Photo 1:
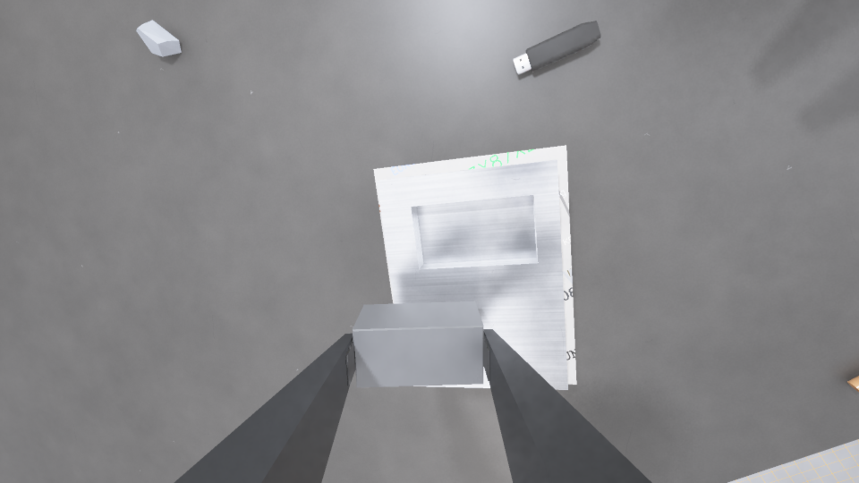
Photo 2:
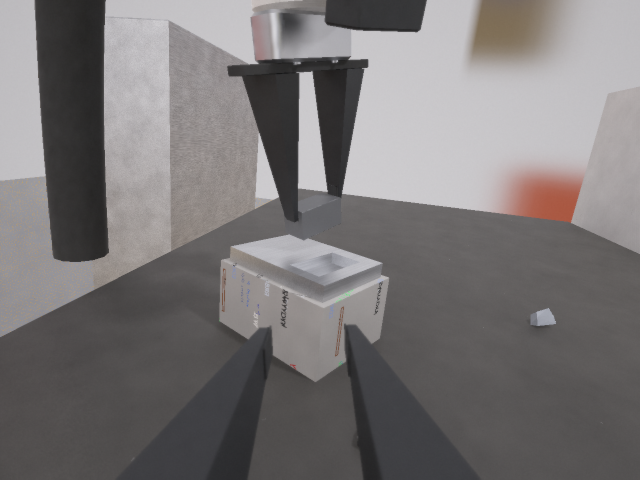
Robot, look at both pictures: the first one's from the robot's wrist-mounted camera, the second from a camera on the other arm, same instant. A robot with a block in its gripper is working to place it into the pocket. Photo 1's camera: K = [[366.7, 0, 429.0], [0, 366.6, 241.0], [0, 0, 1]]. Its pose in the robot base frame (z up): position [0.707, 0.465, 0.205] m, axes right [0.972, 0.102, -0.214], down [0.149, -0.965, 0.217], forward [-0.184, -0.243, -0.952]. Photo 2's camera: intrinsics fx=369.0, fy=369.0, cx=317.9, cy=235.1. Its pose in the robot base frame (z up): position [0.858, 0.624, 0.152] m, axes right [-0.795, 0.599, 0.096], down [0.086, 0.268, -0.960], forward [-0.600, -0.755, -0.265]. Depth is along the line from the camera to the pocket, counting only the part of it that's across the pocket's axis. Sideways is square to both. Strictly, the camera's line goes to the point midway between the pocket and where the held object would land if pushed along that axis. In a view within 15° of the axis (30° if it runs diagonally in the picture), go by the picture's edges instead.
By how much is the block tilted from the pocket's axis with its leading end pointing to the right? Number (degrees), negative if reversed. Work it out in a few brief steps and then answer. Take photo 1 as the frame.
Leading end at x=420, y=328
20 mm back along its center line: x=419, y=353
If it were straight, that would be at x=406, y=354
The difference has a component of 11.1 px to the right
At about 3.03 px/mm, that's 11.1 / 3.03 = 3.7 mm
Its tail end leans asin(3.7 / 20) = 11° that way, so its leading end points to the left
So: -11

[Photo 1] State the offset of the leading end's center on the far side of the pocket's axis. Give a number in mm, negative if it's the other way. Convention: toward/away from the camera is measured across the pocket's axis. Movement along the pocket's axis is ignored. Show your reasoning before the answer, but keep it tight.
Photo 1: leading end at x=420, y=328, pocket at x=473, y=234
Photo 2: leading end at x=314, y=228, pocket at x=326, y=263
Let g be the gap along the axis, d the offset away from photo 1's camera, and s the offset to the right in photo 1
s ≈ -1.1 mm
In photo 1 it looks 41.2 mm out along the axis: 0.22 g + 0.97 d + 0.02 s = 41.2
In photo 2 it looks 26.7 mm out along the axis: 0.94 g + 0.31 d - 0.12 s = 26.7
Solving: g = 15.4 mm, d = 39.0 mm
So: 39.0

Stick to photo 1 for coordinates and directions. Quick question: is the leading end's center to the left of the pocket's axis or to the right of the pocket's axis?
Left

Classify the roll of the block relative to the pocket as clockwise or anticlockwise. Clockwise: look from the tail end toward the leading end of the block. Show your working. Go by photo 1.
Across its leading end, its midline runs from x=367, y=329 to x=474, y=326
Matched to the pocket, that would run from x=367, y=333 to x=473, y=322
So it's rolled about 5° clockwise
So: Clockwise

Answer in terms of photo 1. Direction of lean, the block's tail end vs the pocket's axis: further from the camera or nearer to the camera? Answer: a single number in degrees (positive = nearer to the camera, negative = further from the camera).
7
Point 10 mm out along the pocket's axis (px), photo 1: x=470, y=239
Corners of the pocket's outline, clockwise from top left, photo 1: x=410, y=206, x=533, y=194, x=538, y=263, x=418, y=269
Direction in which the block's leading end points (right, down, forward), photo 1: [0.00, -0.20, 0.98]
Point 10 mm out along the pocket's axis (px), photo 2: x=327, y=250
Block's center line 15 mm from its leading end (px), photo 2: x=313, y=210
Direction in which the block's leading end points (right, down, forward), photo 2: [0.05, 0.91, 0.42]
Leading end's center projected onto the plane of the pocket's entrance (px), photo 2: x=312, y=246
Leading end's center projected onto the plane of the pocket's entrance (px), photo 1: x=429, y=312

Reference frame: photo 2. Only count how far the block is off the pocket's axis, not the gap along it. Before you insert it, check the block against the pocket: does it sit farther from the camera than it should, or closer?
Farther

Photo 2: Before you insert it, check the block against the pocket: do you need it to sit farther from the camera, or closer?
Closer
